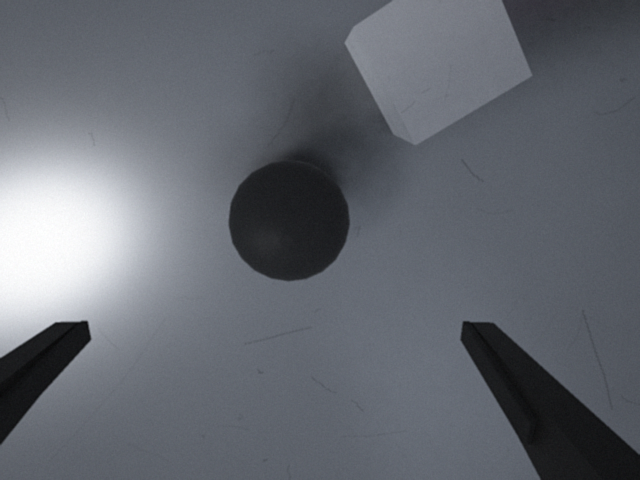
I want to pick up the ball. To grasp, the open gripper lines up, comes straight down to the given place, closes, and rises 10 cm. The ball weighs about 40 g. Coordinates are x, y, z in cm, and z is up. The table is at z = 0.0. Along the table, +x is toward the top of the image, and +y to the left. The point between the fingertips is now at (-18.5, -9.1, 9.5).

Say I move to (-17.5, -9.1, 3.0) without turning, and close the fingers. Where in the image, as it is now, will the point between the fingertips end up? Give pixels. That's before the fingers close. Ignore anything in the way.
(289, 225)

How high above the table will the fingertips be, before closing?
3.0 cm

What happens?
It's held firmly, and lifts cleanly.
